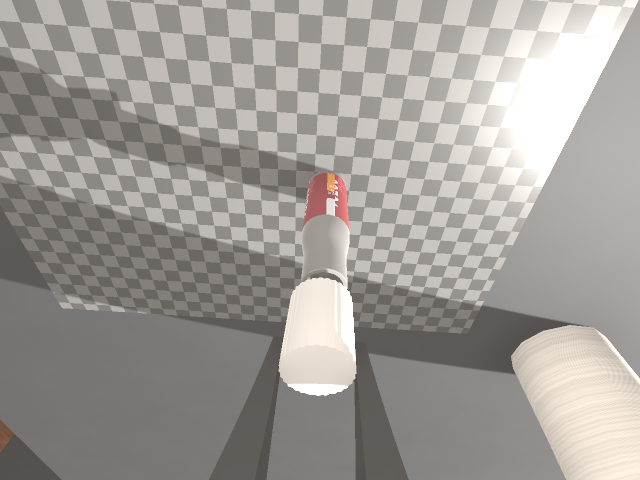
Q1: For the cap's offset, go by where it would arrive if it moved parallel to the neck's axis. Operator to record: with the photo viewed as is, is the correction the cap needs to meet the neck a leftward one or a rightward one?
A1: Rightward
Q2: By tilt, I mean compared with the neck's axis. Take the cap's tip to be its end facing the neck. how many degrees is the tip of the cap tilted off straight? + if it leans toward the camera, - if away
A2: -5°
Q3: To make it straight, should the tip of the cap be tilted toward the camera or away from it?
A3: The tip should be tilted 5° toward the camera.
